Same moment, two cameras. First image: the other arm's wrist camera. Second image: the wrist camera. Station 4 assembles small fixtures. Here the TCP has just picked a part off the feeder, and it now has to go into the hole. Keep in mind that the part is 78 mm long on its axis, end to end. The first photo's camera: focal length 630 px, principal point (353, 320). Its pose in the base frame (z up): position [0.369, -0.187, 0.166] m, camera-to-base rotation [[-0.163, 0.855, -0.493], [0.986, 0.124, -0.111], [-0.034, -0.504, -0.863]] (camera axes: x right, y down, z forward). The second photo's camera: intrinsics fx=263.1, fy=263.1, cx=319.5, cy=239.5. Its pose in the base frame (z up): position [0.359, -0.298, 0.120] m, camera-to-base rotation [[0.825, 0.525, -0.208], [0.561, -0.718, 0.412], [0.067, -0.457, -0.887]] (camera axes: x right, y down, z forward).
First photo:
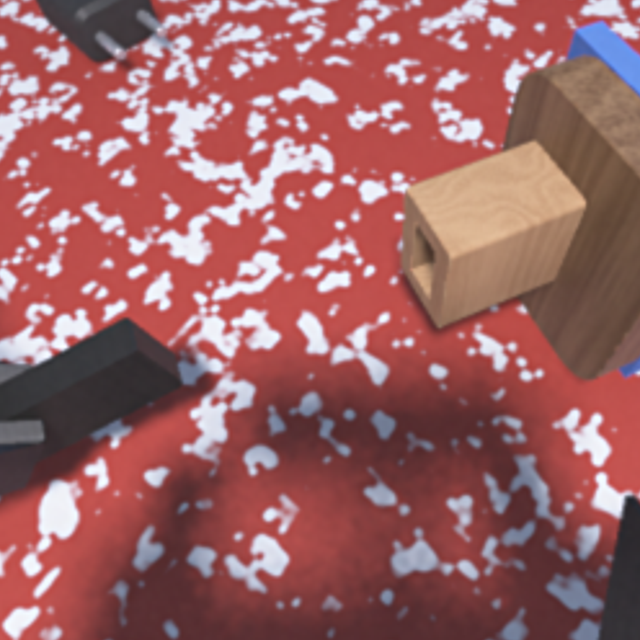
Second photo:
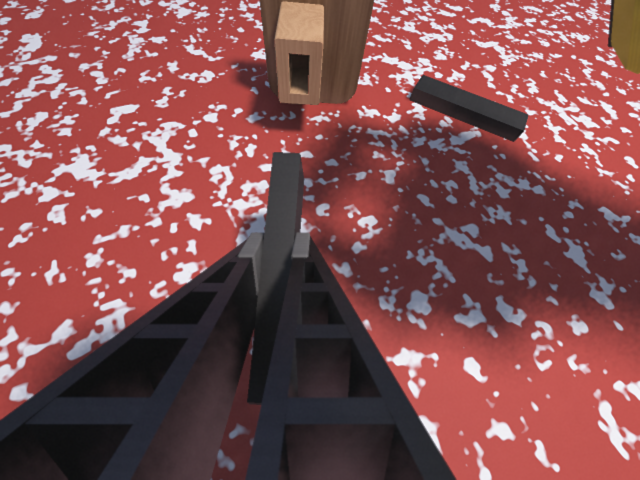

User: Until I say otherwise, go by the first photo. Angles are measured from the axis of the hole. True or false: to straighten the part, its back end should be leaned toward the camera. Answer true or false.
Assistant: true
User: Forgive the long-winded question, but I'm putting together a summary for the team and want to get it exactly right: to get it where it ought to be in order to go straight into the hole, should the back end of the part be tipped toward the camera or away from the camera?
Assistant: Toward
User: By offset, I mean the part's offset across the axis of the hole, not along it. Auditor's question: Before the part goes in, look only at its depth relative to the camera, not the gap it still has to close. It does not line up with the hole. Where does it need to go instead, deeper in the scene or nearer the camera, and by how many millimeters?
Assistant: Deeper in the scene, 4.5 mm
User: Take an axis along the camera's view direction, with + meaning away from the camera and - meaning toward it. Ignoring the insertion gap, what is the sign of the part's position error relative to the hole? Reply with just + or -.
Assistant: -
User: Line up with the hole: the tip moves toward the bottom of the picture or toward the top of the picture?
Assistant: down
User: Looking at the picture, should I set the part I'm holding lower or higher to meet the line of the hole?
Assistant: lower
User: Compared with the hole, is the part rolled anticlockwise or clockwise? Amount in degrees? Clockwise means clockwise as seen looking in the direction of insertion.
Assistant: anticlockwise, 4°
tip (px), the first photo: (157, 351)
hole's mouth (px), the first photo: (422, 261)
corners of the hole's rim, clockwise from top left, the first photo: (415, 222), (434, 252), (428, 298), (411, 269)
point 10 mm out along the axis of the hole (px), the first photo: (385, 276)
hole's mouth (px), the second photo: (299, 75)
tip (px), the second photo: (290, 165)
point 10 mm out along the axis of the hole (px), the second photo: (298, 87)
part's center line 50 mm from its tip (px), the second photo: (278, 301)
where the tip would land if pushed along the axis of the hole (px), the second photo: (299, 64)
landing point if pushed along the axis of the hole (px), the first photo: (423, 248)
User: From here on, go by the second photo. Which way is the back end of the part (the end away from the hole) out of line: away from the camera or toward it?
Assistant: Away from the camera
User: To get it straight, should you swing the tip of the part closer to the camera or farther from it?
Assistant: farther
